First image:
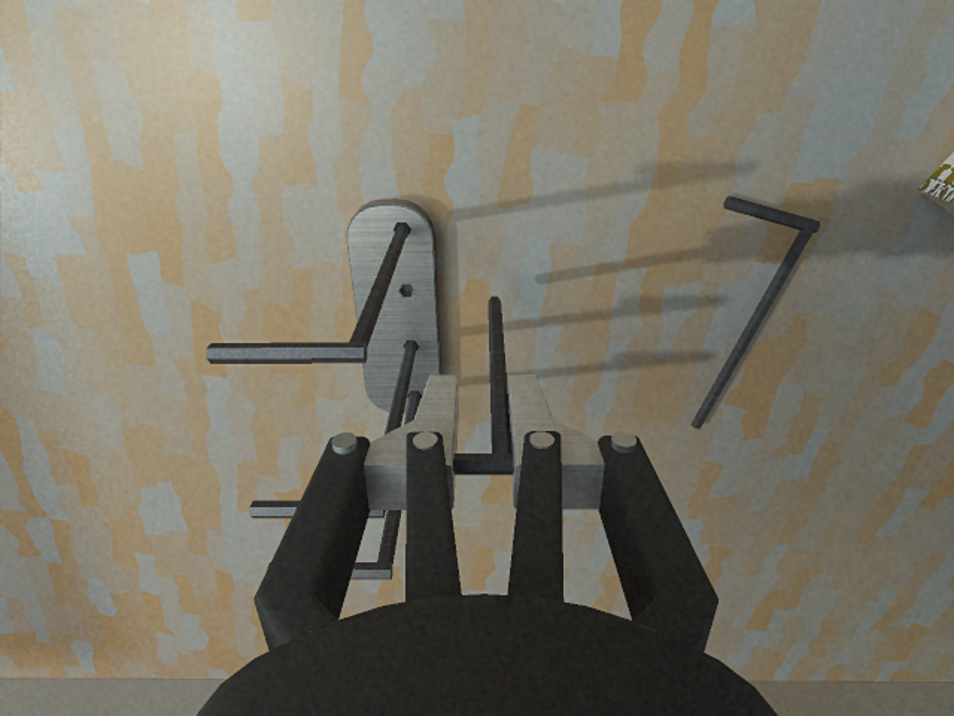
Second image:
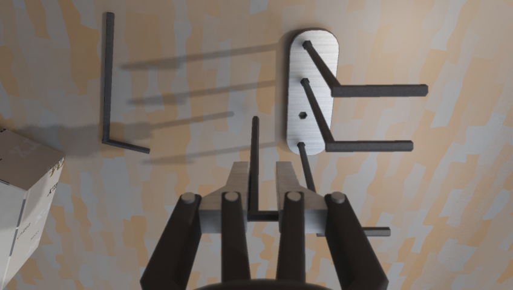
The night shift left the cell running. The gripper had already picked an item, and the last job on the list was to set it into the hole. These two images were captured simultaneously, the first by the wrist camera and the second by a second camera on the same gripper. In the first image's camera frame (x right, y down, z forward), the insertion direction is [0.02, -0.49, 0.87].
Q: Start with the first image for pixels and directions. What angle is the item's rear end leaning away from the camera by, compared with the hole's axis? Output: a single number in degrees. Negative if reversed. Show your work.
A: Tip at [494, 301]
50 mm back along its center line: [498, 381]
If it were straight, that would be at [498, 388]
The difference has a component of 6.6 px towards the camera
At about 3.51 px/mm, that's 6.6 / 3.51 = 1.9 mm
Its rear end leans asin(1.9 / 50) = 2° that way, so its tip points away from the camera
Final answer: -2
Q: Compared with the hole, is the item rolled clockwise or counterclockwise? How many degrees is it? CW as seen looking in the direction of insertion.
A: Can't tell exactly from this view: probably between 8° clockwise and 22° counterclockwise. A closer look or another angle would help.
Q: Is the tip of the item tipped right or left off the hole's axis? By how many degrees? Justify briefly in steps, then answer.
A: Tip at [494, 301]
50 mm back along its center line: [498, 381]
If it were straight, that would be at [498, 388]
The difference has a component of 1.0 px left
At about 4.14 px/mm, that's 1.0 / 4.14 = 0.2 mm
Its rear end leans asin(0.2 / 50) = 0° that way
Final answer: 0°
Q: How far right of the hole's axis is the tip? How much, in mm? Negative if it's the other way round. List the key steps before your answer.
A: Tip at [494, 301], hole at [406, 291]
Gap along the axis ≈ 6.1 mm
Pushed straight in, it lands at [494, 293]
Its miss has a component of 86.9 px right
Scale that way ≈ 3.07 px/mm
Offset = 86.9 / 3.07 = 28.3 mm
Final answer: 28.3
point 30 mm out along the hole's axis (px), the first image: [394, 334]
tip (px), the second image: [255, 118]
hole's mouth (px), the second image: [302, 115]
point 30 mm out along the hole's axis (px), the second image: [309, 138]
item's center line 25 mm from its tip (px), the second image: [255, 139]
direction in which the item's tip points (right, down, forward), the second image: [0.01, -0.51, 0.86]
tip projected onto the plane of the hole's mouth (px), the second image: [255, 114]
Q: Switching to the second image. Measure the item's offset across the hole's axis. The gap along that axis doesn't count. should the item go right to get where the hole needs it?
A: yes
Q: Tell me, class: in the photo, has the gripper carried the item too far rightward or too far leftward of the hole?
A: It has carried it too far leftward.
